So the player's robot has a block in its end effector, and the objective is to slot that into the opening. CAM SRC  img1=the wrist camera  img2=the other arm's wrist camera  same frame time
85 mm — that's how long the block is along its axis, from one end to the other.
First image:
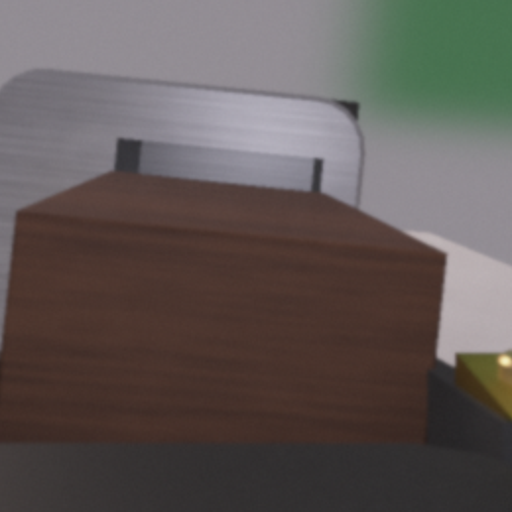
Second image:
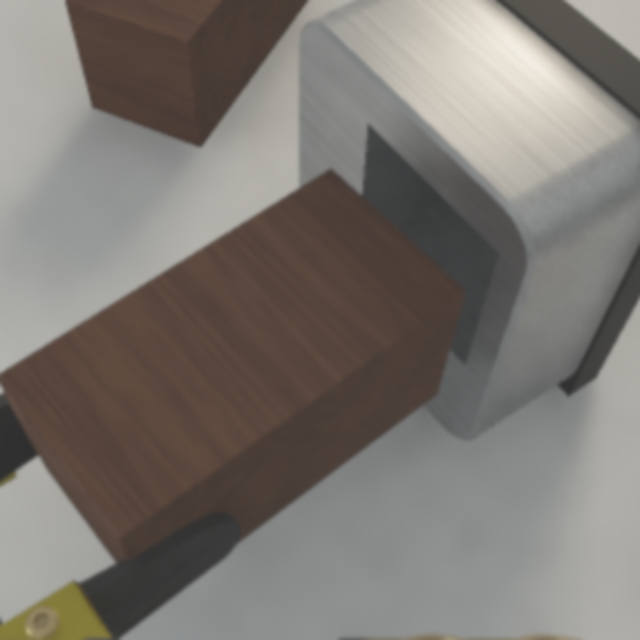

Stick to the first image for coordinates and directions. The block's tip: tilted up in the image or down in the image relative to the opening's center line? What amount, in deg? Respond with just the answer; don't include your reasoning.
0°

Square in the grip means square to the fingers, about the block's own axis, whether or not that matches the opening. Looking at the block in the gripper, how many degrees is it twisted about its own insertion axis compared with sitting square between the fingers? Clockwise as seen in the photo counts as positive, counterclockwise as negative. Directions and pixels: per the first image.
6°

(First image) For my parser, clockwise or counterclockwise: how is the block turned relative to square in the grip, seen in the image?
clockwise

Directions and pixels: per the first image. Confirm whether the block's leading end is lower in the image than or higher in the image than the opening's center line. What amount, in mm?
Lower, 6.1 mm

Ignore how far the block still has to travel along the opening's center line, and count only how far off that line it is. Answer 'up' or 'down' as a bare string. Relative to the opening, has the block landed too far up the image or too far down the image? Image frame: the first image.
down

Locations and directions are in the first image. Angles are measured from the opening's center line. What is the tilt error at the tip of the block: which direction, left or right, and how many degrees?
Left, 5°

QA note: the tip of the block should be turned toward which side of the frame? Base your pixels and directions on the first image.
Right
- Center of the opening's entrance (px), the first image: (210, 251)
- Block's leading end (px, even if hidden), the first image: (207, 287)
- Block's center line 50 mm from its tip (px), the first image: (209, 354)
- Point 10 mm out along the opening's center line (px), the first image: (206, 258)
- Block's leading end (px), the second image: (388, 285)
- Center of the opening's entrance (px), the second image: (418, 250)
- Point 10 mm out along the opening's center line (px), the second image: (384, 270)
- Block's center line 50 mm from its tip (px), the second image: (215, 404)
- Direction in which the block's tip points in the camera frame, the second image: [0.78, -0.55, 0.30]
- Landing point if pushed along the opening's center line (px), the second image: (417, 268)
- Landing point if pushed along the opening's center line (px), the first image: (210, 280)
